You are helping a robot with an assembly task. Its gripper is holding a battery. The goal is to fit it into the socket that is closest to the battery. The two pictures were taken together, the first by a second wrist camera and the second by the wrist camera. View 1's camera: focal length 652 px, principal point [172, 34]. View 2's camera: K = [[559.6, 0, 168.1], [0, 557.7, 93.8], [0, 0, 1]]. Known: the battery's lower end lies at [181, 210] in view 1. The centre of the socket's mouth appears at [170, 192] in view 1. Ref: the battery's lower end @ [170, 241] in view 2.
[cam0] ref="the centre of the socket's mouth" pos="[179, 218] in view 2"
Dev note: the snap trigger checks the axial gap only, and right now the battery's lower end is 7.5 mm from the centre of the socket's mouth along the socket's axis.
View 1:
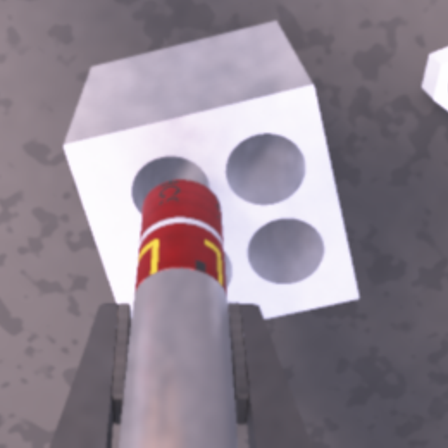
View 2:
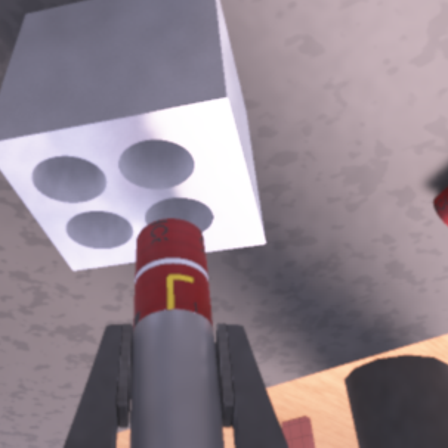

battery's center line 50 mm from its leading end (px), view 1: [178, 417]
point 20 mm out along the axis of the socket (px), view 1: [170, 241]
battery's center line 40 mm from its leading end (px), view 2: [175, 391]
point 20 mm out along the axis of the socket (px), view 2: [180, 285]
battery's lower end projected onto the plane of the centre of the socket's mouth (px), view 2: [170, 217]
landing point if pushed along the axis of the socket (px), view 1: [181, 193]
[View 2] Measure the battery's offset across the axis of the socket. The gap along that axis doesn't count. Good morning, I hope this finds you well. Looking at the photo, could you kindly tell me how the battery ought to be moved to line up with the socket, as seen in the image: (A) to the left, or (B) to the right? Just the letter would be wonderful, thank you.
B
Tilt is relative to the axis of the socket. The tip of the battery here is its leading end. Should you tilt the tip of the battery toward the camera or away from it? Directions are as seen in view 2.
toward
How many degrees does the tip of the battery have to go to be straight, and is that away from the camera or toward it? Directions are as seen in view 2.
8°, toward the camera
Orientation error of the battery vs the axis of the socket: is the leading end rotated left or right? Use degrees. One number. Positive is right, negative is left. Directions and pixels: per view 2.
-1
